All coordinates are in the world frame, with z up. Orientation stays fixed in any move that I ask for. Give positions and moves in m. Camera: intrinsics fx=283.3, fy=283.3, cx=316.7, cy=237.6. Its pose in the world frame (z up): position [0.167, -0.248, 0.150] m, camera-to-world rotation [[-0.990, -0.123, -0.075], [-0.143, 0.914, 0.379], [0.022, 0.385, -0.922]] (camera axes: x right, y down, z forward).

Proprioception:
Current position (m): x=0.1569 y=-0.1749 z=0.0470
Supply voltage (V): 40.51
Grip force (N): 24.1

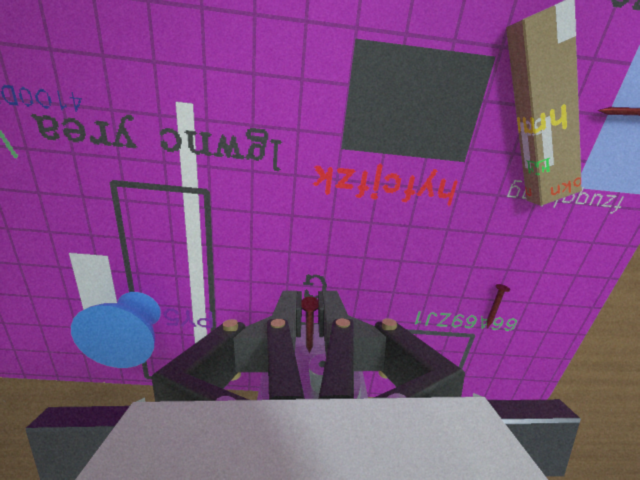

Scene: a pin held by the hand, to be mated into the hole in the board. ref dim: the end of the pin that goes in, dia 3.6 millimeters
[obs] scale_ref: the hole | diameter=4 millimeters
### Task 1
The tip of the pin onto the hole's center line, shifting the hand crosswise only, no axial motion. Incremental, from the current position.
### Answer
x=-0.0055 y=-0.0012 z=0.0000
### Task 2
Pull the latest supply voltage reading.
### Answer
40.51 V
